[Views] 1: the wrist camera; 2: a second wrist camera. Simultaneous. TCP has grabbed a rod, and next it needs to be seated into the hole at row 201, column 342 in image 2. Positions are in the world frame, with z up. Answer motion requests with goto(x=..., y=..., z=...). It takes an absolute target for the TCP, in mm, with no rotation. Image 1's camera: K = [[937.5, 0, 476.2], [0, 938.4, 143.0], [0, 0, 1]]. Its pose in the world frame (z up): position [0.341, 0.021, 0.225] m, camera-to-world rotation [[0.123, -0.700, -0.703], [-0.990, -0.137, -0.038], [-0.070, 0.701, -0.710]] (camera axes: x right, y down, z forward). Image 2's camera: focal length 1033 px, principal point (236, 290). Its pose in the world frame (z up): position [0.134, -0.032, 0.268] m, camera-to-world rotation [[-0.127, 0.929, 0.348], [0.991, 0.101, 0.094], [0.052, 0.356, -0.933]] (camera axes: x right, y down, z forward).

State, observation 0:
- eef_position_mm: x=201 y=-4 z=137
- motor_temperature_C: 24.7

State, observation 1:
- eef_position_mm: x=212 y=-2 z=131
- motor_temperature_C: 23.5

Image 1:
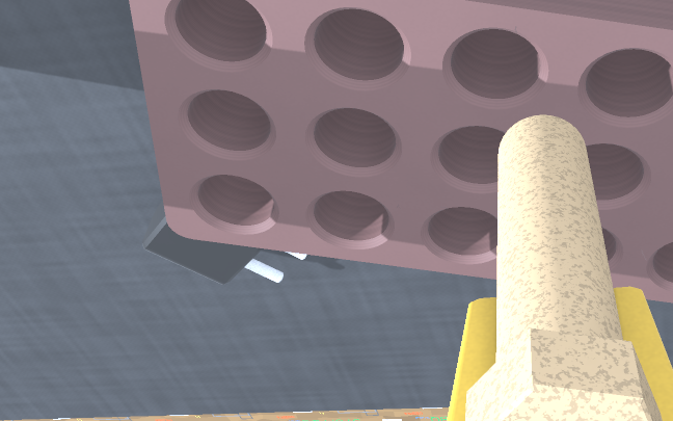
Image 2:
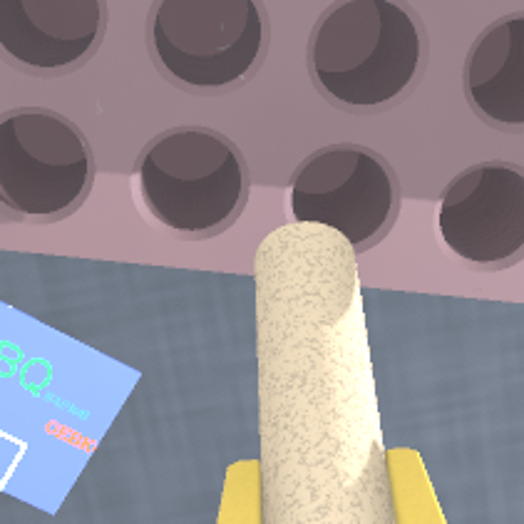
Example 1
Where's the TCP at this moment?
x=212 y=-2 z=131
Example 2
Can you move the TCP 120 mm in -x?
goto(x=92, y=-2, z=131)
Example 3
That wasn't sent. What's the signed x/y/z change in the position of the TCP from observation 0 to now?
x=11 y=2 z=-6
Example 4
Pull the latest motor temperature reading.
23.5 C
